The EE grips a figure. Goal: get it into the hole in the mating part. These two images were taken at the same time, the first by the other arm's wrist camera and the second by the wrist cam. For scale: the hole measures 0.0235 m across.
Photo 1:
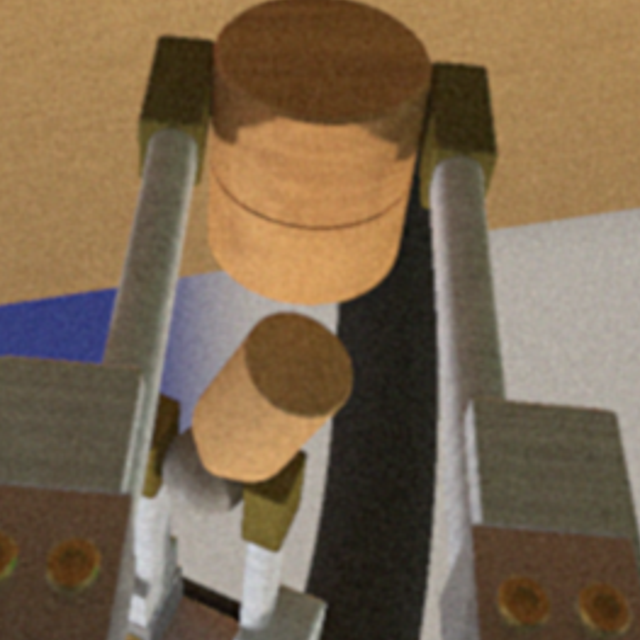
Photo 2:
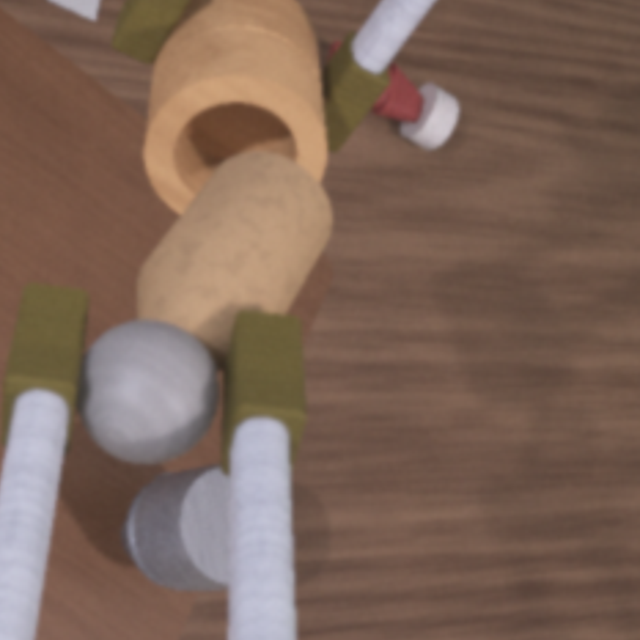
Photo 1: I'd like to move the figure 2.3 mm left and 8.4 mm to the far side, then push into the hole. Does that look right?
No. Tilt the figure's back end 20 deg right and 6 deg to the near side, pivoting on its leading end. Then make that move, and guide it straight in.
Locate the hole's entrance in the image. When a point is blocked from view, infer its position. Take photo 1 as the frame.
(303, 231)
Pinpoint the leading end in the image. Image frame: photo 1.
(300, 362)
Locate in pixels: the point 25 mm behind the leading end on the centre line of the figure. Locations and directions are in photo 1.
(251, 418)
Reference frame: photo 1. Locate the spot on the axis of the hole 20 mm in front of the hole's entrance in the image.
(294, 304)
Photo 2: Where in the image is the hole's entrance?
(235, 156)
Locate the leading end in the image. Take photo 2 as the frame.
(268, 209)
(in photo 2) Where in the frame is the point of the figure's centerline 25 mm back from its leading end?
(215, 289)
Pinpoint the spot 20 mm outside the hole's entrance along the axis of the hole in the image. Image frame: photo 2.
(234, 218)
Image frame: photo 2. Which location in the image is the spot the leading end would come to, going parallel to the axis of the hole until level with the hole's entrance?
(266, 126)
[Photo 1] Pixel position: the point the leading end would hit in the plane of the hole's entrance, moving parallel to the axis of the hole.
(312, 267)
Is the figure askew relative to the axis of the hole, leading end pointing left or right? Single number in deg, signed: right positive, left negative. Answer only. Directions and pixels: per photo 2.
20
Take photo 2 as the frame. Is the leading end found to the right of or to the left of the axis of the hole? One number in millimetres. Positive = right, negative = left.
5.9
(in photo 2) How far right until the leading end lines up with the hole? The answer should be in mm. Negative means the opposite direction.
-5.9
